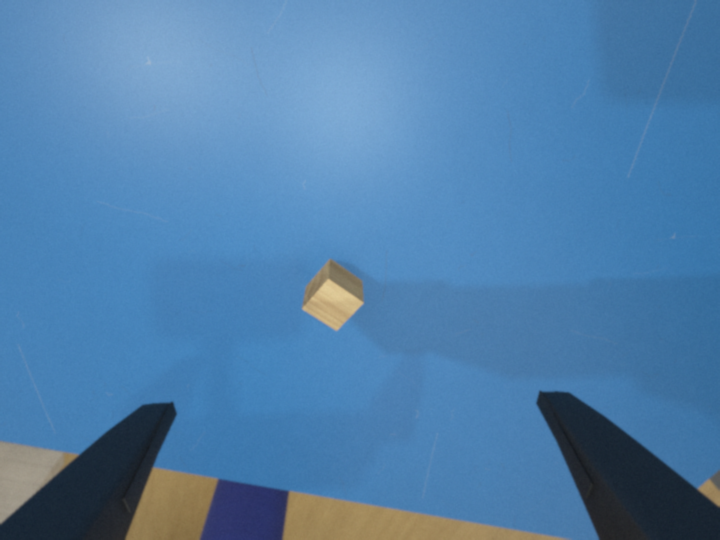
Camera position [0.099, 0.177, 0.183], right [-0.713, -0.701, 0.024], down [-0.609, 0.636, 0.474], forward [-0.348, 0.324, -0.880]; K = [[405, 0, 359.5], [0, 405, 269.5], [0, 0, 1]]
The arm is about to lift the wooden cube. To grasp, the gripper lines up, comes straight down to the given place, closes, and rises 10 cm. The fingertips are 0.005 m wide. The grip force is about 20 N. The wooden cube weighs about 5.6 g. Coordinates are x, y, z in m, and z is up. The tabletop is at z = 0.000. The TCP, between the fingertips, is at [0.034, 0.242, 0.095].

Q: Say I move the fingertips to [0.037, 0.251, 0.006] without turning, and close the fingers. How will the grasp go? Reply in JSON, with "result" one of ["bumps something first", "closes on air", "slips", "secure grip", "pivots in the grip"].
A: {"result": "slips"}

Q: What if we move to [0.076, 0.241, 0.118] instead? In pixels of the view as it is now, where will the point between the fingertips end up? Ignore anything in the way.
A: [220, 383]

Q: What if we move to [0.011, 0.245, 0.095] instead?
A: [400, 442]
